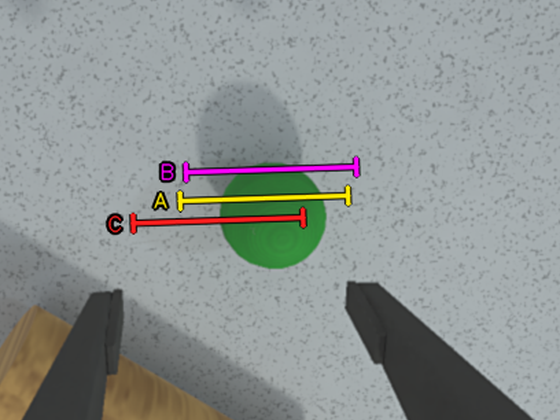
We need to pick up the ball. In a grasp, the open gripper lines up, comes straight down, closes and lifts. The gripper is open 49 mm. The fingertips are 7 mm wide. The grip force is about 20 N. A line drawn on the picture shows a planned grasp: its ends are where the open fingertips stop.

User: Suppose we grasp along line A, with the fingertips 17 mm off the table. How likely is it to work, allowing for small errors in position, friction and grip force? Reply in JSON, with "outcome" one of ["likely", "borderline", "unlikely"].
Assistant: {"outcome": "likely"}
